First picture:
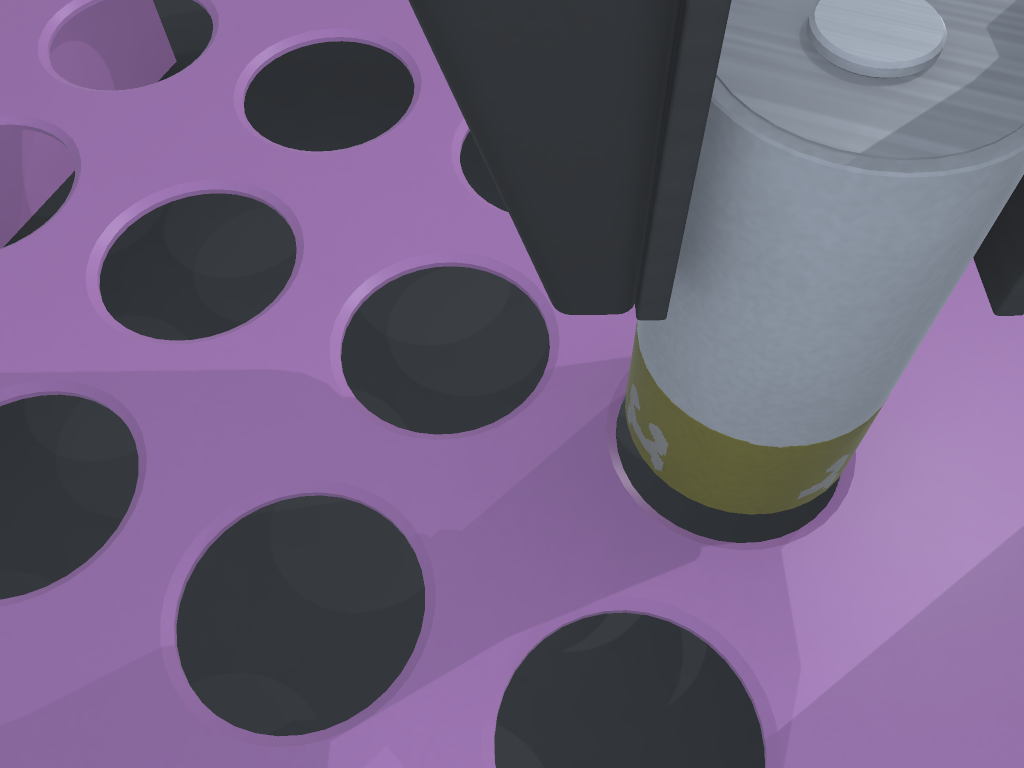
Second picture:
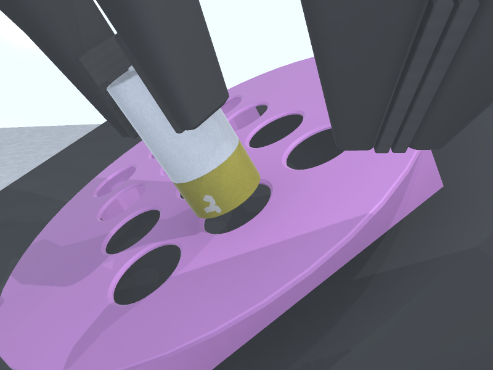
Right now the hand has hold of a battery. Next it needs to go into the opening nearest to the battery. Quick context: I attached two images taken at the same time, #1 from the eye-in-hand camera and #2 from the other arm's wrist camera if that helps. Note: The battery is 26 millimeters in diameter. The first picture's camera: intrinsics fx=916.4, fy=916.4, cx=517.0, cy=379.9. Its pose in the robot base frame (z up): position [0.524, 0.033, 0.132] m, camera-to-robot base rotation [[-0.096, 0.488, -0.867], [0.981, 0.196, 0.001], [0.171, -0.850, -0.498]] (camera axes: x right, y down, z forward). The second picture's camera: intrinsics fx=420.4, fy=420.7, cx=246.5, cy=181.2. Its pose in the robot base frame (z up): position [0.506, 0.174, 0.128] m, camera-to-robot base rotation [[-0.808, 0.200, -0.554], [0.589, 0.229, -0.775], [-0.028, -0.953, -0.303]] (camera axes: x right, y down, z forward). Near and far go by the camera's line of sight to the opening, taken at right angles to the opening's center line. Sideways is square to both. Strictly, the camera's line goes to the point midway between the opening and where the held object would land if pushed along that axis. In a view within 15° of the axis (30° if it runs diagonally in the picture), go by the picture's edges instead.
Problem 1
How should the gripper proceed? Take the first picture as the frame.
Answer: It's lined up and straight, so slide it straight in.

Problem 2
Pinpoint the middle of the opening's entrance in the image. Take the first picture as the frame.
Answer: (729, 434)

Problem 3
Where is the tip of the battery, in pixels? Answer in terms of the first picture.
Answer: (738, 411)

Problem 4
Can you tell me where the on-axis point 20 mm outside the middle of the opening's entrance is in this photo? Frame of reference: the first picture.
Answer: (766, 336)

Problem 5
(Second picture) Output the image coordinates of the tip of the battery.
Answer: (227, 193)

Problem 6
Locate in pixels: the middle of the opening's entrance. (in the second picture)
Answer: (235, 205)

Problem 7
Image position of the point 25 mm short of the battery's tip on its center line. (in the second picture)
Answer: (188, 134)

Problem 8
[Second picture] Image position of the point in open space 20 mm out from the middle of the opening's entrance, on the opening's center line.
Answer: (205, 159)

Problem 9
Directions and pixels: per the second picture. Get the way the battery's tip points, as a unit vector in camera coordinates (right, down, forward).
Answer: [0.47, 0.77, 0.43]

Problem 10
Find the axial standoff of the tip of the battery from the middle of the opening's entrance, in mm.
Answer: 5 mm

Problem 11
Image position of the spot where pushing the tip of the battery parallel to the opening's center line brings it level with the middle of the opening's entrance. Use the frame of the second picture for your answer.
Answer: (234, 205)

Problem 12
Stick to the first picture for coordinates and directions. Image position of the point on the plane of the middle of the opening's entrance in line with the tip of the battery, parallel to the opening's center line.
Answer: (730, 435)

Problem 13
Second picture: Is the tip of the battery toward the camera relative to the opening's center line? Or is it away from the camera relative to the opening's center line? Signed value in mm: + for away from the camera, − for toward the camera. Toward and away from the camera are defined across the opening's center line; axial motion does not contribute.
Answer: 0
